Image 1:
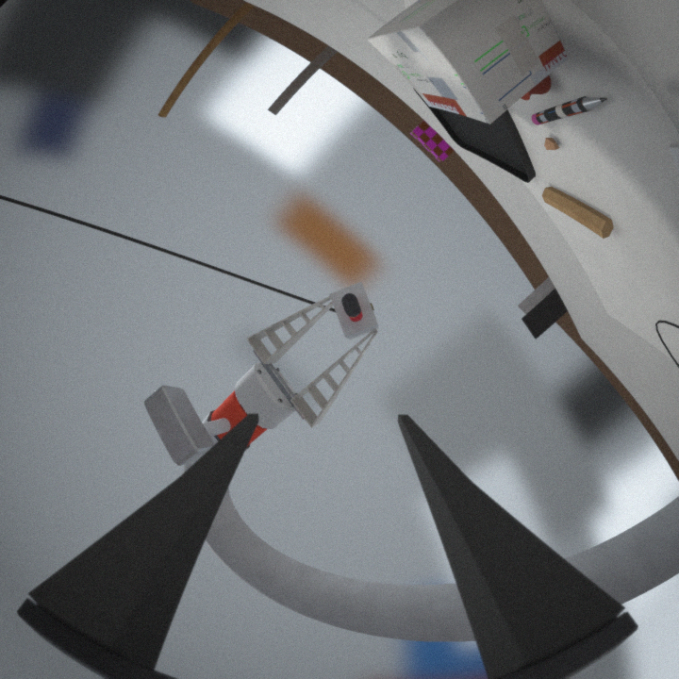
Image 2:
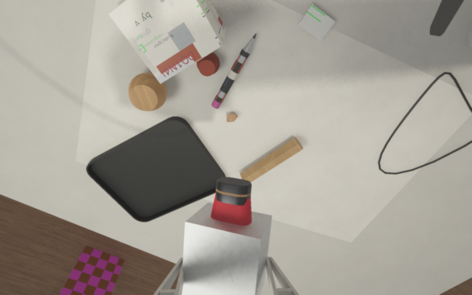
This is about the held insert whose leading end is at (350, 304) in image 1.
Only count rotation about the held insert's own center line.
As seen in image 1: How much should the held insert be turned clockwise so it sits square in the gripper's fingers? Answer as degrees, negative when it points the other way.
-19
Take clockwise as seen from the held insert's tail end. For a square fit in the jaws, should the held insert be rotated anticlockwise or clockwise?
clockwise
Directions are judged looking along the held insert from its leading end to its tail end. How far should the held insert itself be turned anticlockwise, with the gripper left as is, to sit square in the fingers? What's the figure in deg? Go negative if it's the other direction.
19
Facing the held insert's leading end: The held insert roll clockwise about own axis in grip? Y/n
yes
